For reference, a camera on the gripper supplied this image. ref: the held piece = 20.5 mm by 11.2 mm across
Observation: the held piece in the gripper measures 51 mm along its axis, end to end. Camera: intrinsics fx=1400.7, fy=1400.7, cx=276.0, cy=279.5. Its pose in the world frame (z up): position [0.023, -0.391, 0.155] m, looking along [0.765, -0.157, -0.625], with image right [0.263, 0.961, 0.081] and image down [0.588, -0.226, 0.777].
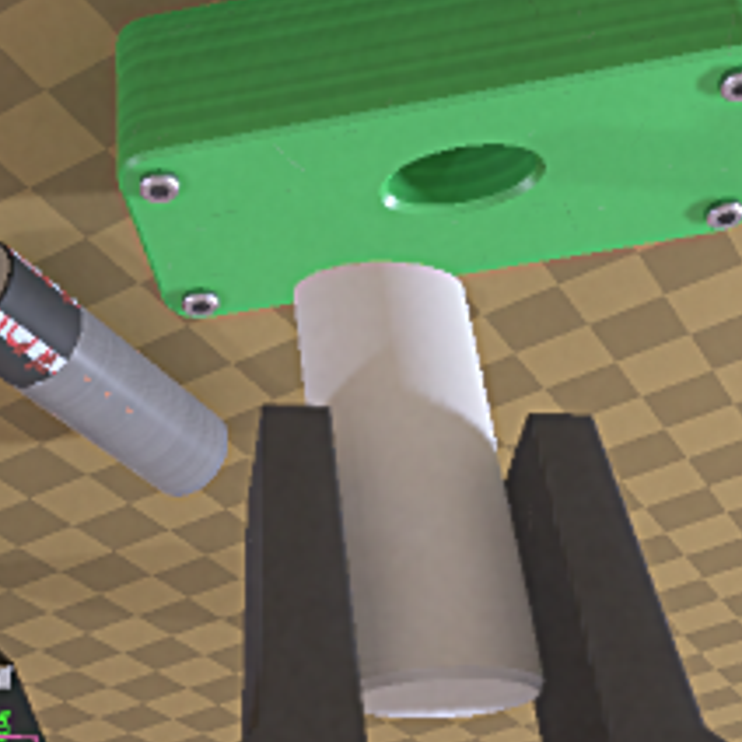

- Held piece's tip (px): (377, 286)
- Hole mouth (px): (462, 180)
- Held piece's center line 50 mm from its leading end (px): (442, 687)
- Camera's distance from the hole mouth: 19.3 cm
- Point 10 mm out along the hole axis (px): (474, 236)
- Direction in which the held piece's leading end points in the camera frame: [-0.08, -0.78, 0.62]

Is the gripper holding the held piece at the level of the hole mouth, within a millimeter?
No
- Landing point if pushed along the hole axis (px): (353, 137)
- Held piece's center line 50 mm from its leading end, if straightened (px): (442, 687)

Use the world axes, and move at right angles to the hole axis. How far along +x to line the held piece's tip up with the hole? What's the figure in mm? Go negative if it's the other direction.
13.2

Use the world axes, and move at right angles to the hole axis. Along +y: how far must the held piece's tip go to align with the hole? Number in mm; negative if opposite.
12.3

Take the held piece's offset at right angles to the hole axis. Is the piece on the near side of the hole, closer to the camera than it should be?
Yes

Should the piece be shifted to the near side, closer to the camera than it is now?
No

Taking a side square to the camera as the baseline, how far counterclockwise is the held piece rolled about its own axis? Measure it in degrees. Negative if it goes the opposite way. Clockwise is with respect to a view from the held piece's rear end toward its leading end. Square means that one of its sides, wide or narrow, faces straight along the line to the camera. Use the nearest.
-16

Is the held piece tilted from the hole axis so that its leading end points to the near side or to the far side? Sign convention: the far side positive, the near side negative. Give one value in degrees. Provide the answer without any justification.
0

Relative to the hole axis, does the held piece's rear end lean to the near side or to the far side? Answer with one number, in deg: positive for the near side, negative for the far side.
0

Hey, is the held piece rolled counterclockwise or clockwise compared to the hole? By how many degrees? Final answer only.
Clockwise, 16°

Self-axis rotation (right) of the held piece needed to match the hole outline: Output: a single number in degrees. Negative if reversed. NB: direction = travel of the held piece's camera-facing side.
-16

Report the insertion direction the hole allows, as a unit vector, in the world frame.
[0.00, 0.00, -1.00]

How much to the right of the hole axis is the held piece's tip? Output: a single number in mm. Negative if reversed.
-13.1

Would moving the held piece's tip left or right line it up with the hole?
Right

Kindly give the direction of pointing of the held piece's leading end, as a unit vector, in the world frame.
[0.00, 0.00, -1.00]
